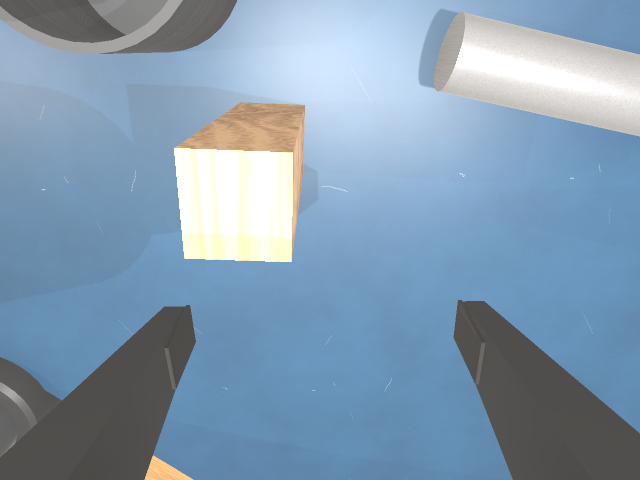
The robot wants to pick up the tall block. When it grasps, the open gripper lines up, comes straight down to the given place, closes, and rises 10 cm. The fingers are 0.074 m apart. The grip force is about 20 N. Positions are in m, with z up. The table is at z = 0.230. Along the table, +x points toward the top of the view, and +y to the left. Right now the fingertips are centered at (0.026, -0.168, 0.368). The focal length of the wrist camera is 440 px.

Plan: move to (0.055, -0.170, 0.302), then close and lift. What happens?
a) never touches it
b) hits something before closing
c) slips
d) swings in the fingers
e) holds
b
